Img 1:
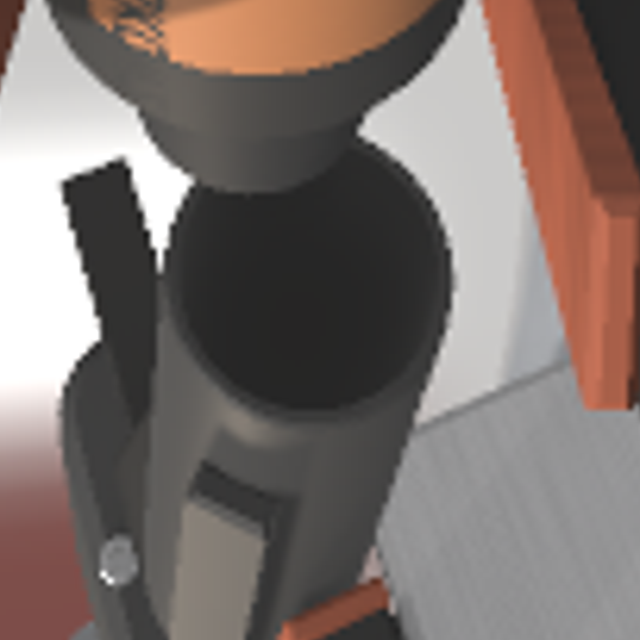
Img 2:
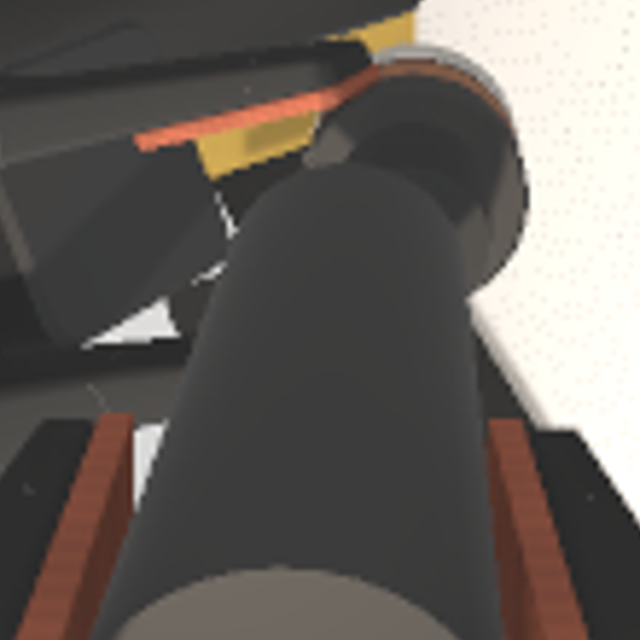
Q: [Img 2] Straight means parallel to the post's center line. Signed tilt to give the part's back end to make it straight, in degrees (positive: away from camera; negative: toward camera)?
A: -3°
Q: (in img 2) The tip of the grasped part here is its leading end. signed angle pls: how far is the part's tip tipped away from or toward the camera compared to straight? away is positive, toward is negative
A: -3°
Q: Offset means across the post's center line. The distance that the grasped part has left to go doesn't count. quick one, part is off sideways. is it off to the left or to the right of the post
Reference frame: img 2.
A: to the left
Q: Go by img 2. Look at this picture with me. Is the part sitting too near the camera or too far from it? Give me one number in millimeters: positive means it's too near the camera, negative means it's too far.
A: +1.9 mm
